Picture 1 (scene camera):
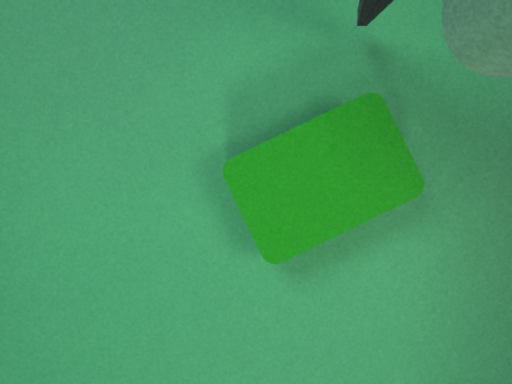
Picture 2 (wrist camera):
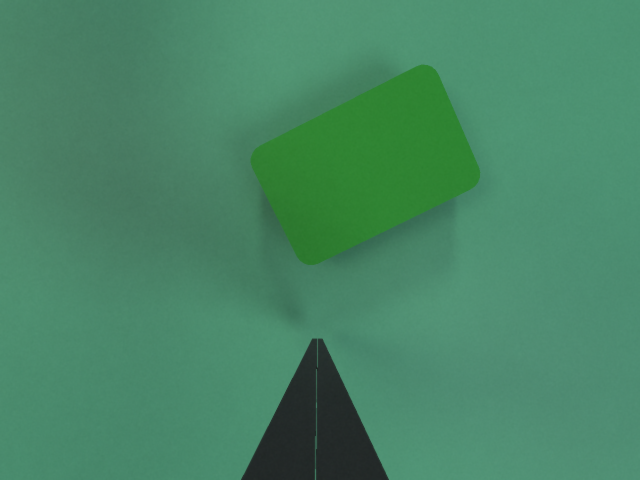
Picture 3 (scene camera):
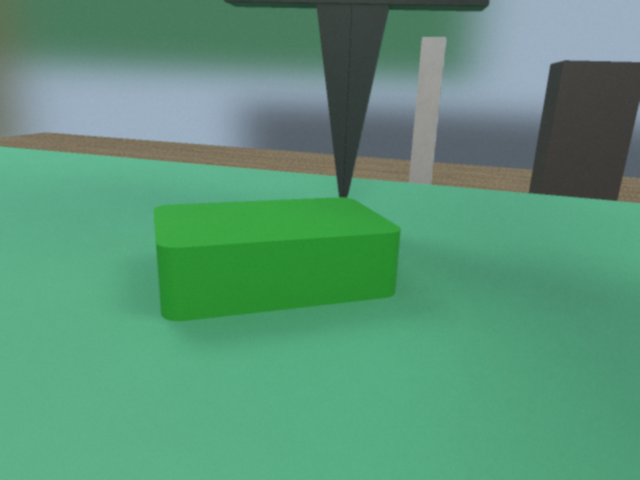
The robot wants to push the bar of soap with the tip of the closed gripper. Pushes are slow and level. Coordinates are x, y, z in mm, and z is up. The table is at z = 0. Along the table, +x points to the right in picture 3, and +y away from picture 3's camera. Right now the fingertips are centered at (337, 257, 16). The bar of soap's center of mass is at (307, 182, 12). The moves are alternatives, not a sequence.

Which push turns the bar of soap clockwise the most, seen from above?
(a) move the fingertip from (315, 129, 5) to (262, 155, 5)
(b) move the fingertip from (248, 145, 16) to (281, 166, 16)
(a)

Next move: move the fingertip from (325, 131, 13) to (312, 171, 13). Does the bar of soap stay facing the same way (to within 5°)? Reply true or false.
true

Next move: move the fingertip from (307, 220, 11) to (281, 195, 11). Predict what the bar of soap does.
It slides, and turns counterclockwise by about 15° (seen from above).

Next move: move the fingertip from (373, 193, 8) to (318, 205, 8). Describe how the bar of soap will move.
It slides, and turns counterclockwise by about 20° (seen from above).

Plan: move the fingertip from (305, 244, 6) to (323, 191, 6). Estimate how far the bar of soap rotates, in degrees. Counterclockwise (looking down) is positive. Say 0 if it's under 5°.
-26

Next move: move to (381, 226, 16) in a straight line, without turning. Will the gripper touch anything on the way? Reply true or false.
false

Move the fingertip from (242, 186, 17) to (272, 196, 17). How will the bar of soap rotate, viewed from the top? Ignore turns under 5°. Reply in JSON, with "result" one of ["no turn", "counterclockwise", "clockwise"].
{"result": "clockwise"}

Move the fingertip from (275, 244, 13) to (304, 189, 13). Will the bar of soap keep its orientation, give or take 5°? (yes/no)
yes

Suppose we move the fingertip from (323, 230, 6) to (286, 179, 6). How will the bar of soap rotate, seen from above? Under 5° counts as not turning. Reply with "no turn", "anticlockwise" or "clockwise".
anticlockwise

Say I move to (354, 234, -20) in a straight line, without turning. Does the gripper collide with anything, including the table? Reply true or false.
true

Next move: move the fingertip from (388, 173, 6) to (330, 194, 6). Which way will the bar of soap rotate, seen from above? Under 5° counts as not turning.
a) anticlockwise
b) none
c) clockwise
a

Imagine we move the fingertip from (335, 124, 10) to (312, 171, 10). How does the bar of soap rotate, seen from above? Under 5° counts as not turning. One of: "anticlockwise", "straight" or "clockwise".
straight

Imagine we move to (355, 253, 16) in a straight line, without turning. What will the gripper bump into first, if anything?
Nothing

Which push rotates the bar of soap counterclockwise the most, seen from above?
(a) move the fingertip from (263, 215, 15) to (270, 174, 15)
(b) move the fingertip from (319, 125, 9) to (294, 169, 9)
(a)
